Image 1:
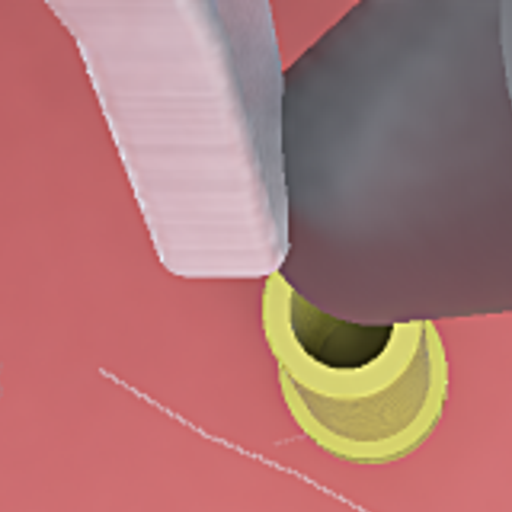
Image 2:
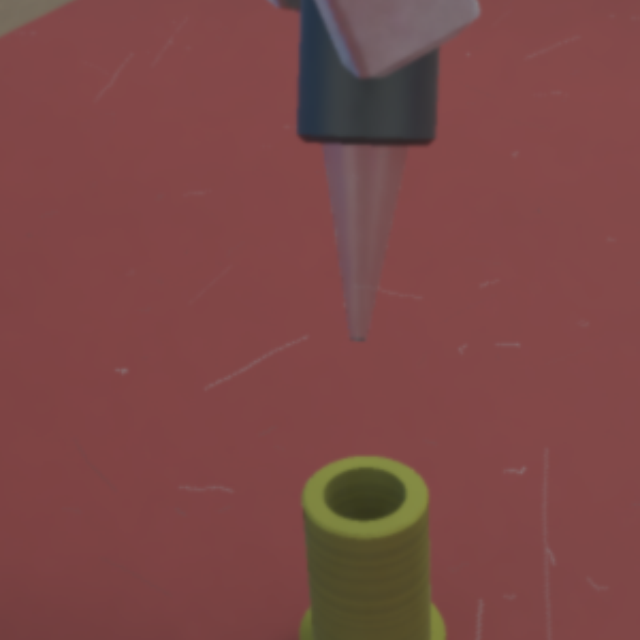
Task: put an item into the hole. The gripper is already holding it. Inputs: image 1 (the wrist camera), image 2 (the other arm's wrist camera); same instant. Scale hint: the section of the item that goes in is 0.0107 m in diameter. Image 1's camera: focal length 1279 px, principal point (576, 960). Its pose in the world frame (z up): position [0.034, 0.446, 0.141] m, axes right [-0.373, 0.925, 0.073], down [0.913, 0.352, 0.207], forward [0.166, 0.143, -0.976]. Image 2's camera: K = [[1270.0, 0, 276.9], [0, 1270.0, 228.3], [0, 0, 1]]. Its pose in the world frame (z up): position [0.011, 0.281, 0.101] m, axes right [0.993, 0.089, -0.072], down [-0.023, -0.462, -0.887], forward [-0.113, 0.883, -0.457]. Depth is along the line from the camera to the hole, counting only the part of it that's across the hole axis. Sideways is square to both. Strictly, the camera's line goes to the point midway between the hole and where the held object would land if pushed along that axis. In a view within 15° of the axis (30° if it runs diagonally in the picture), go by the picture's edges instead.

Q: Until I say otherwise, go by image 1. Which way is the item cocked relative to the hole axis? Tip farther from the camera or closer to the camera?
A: Farther

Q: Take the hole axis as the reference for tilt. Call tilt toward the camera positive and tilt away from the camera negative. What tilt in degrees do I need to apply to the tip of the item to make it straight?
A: +19°

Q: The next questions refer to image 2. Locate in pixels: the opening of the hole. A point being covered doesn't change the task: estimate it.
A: (364, 493)

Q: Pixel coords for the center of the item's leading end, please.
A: (358, 339)

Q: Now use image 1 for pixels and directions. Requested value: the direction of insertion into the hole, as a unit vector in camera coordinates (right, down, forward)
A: [-0.07, -0.21, 0.98]

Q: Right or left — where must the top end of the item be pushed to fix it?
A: It must be pushed to the left.

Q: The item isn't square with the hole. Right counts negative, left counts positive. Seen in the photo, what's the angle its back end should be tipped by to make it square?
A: 14°

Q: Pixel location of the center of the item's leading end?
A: (290, 224)

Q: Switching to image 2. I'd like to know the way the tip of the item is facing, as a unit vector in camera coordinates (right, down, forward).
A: [-0.03, 1.00, 0.09]

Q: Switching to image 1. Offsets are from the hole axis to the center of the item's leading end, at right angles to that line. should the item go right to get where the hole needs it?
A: yes

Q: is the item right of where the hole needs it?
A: no

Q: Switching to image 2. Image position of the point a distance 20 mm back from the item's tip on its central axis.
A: (364, 180)

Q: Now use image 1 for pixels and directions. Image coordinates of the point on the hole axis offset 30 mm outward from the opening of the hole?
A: (304, 213)

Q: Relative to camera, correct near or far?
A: Near

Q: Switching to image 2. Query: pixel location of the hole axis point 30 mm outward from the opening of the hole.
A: (354, 304)

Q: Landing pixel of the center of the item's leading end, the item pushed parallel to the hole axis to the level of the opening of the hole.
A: (366, 502)

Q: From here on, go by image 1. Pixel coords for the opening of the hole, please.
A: (342, 313)

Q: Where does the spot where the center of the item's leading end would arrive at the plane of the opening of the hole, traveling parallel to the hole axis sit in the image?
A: (325, 309)
